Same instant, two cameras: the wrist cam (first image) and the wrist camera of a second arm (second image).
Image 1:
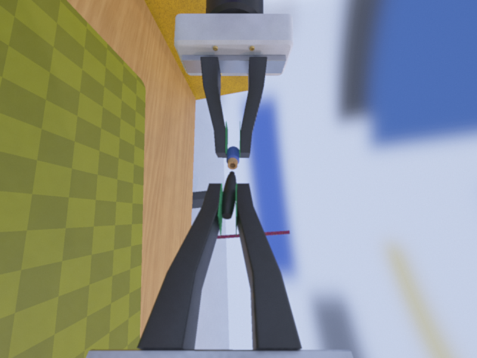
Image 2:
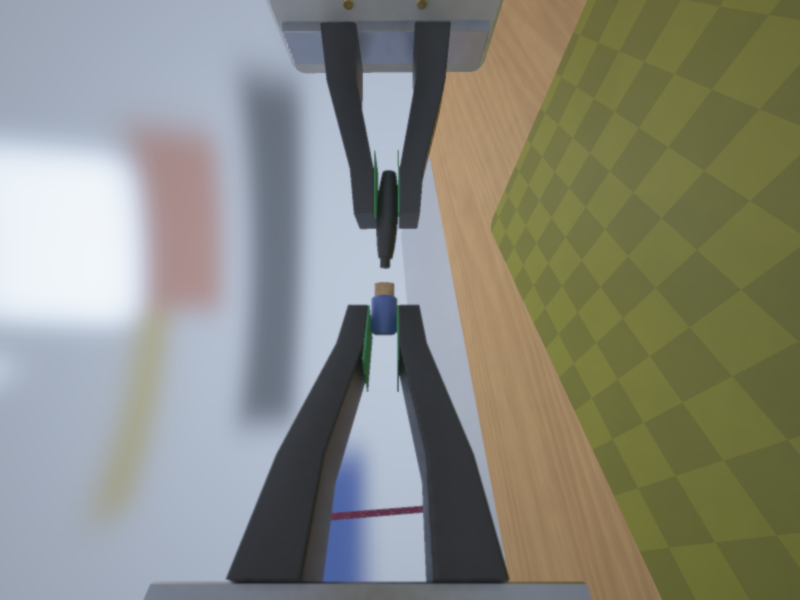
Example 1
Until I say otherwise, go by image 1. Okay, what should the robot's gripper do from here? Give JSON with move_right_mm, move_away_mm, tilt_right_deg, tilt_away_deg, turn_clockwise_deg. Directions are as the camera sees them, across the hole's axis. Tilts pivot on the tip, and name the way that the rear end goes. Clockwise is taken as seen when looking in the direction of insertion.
{"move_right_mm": 0.0, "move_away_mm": -2.0, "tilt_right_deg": 2, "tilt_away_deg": 1, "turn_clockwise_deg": 0}
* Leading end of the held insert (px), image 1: (232, 173)
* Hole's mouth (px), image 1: (232, 165)
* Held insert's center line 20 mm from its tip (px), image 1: (230, 189)
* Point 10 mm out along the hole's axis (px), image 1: (232, 172)
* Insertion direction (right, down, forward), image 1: [0.01, -0.67, 0.74]
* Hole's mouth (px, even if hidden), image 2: (384, 283)
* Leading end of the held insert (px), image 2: (384, 267)
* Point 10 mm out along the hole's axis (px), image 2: (384, 262)
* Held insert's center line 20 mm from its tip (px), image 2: (386, 226)
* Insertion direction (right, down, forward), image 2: [0.00, 1.00, -0.09]
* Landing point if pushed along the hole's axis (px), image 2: (384, 284)
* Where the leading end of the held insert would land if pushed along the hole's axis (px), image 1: (232, 167)
